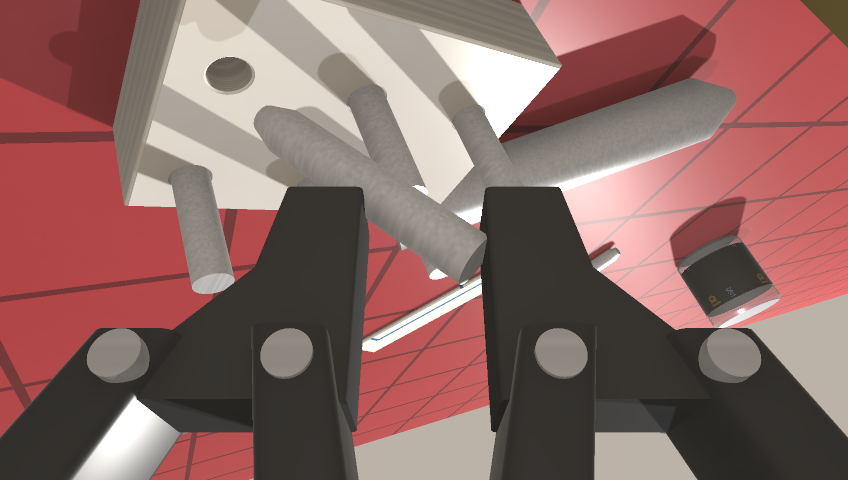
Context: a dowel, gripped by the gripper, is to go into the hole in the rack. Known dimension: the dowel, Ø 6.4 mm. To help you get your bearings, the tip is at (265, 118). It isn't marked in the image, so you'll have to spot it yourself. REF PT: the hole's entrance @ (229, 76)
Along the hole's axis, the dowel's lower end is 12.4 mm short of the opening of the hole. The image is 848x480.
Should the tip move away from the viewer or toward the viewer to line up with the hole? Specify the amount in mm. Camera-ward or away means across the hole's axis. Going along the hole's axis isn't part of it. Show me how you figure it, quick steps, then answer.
Tip at (265, 118), hole at (229, 76)
Gap along the axis ≈ 12.4 mm
Pushed straight in, it lands at (245, 55)
Its miss has a component of 17.7 px toward the viewer
Scale that way ≈ 5.44 px/mm
Offset = 17.7 / 5.44 = 3.3 mm
Answer: 3.3 mm away
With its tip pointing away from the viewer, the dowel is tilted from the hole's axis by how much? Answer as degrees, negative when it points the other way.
5
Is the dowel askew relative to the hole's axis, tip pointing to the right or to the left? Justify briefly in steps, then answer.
Tip at (265, 118)
30 mm back along its center line: (443, 239)
If it were straight, that would be at (327, 319)
The difference has a component of 133.8 px to the right
At about 8.79 px/mm, that's 133.8 / 8.79 = 15.2 mm
Its back end leans asin(15.2 / 30) = 30° that way, so its tip points to the left
Answer: left
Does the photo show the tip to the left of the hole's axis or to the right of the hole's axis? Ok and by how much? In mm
3.0 mm right
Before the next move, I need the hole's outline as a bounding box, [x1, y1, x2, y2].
[206, 58, 252, 93]
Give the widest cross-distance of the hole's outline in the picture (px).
47
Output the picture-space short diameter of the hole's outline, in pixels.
34
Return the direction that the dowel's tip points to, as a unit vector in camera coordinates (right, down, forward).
[-0.78, -0.54, 0.33]
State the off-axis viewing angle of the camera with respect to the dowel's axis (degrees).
52
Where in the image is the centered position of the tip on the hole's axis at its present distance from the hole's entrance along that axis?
(247, 139)
